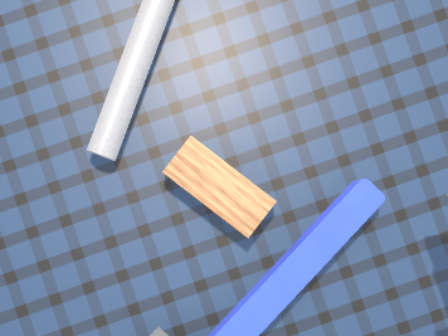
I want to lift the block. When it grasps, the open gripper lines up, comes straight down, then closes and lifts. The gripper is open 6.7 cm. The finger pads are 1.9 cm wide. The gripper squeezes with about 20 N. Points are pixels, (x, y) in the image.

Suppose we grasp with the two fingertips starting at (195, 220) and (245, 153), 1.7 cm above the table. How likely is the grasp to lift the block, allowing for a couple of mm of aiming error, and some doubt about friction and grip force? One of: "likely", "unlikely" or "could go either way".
likely
